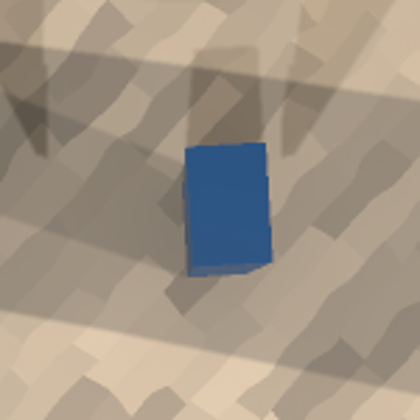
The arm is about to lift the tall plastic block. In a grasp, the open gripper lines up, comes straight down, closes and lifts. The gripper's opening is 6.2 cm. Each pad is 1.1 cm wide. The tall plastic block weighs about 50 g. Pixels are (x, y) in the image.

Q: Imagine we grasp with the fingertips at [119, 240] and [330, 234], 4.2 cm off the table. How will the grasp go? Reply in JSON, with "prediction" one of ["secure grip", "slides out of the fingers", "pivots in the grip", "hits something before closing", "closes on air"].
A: {"prediction": "secure grip"}
